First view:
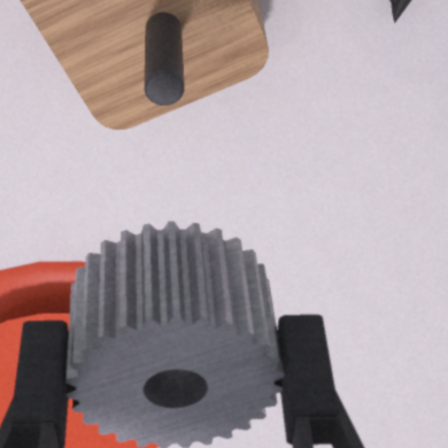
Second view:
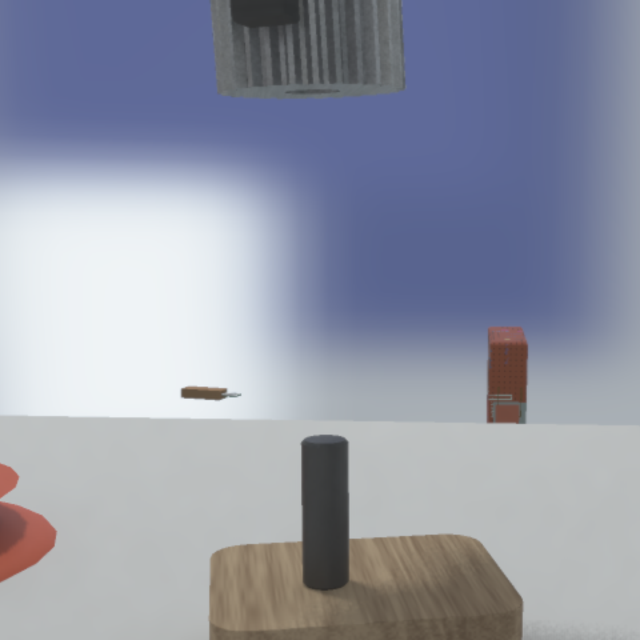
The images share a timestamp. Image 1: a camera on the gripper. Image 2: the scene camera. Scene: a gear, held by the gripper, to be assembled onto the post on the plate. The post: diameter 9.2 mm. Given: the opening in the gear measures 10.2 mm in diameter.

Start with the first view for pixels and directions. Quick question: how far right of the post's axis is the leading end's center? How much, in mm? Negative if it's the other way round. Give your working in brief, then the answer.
Leading end at [170, 295], post at [164, 89]
Gap along the axis ≈ 65.3 mm
Pushed straight on, it lands at [167, 95]
Its miss has a component of 2.7 px right
Scale that way ≈ 4.4 px/mm
Offset = 2.7 / 4.4 = 0.6 mm
Answer: 0.6
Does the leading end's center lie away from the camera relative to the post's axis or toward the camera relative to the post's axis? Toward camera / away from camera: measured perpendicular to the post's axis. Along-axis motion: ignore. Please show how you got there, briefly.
The first view: leading end at [170, 295], post at [164, 89]
The second view: leading end at [312, 91], post at [324, 439]
Let g be the gap along the axis, d the offset away from the first view's camera, and s the offset to the right in the first view
s ≈ 0.6 mm
In the first view it looks 34.5 mm out along the axis: 0.51 g + 0.86 d = 34.5
In the second view it looks 63.8 mm out along the axis: 0.98 g + 0.07 d - 0.2 s = 63.8
Solving: g = 65.1 mm, d = 1.5 mm
Answer: away
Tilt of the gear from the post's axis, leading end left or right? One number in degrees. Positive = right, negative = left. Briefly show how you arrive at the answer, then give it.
Leading end at [170, 295]
20 mm back along its center line: [175, 388]
If it were straight, that would be at [172, 384]
The difference has a component of 3.1 px right
At about 6.4 px/mm, that's 3.1 / 6.4 = 0.5 mm
Its rear end leans asin(0.5 / 20) = 1° that way, so its leading end points left
Answer: -1
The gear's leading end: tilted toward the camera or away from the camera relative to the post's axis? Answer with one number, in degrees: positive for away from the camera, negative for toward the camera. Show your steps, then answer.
Leading end at [170, 295]
20 mm back along its center line: [175, 388]
If it were straight, that would be at [172, 384]
The difference has a component of 4.1 px away from the camera
At about 4.11 px/mm, that's 4.1 / 4.11 = 1.0 mm
Its rear end leans asin(1.0 / 20) = 3° that way, so its leading end points toward the camera
Answer: -3
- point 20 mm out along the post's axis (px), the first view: [165, 139]
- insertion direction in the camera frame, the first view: [-0.02, -0.70, 0.72]
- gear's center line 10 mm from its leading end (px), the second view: [309, 34]
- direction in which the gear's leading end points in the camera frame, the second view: [0.03, 0.98, 0.19]
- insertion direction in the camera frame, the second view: [-0.02, 0.98, 0.18]
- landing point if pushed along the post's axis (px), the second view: [315, 439]
